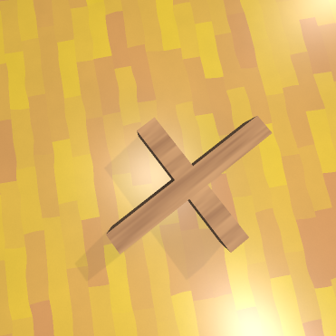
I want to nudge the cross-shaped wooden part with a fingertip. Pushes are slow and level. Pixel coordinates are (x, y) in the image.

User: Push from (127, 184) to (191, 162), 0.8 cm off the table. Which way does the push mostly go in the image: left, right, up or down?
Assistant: right

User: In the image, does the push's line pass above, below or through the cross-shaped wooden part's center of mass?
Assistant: Above it

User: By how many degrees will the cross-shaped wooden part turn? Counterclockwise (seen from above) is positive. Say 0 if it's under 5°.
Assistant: -19
